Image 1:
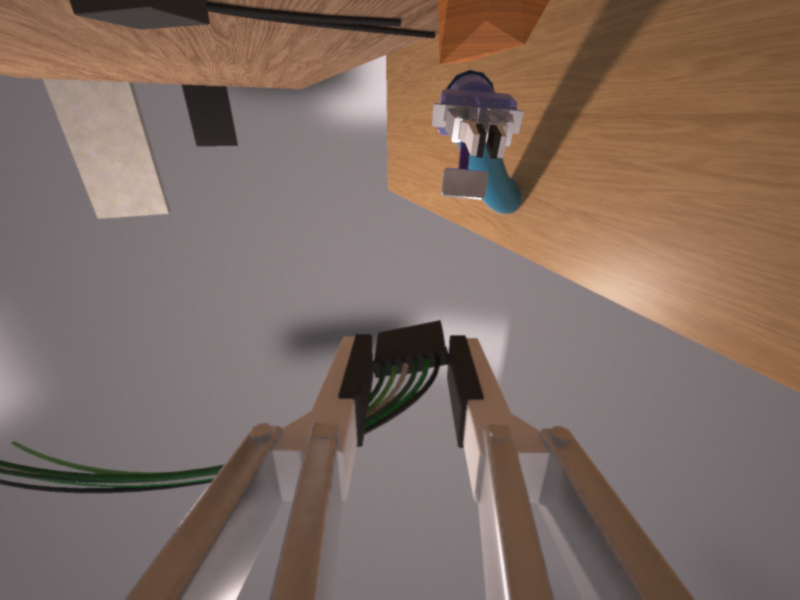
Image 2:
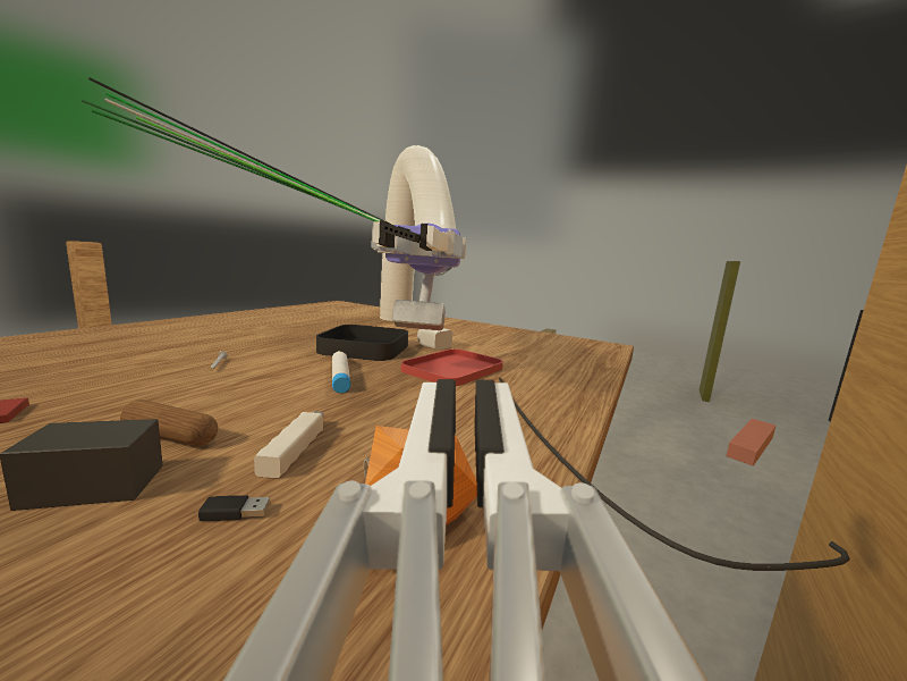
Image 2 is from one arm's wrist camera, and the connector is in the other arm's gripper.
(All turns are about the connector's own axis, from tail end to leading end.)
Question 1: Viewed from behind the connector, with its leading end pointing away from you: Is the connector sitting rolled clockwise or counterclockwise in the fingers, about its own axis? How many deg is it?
14.1° counterclockwise
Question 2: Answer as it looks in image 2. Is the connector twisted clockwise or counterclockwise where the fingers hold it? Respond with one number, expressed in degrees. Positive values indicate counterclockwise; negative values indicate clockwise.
-14.1
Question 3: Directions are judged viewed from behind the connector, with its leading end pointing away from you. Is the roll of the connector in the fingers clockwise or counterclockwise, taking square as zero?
counterclockwise
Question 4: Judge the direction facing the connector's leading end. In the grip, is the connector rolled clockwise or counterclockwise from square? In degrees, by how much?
14.1° clockwise
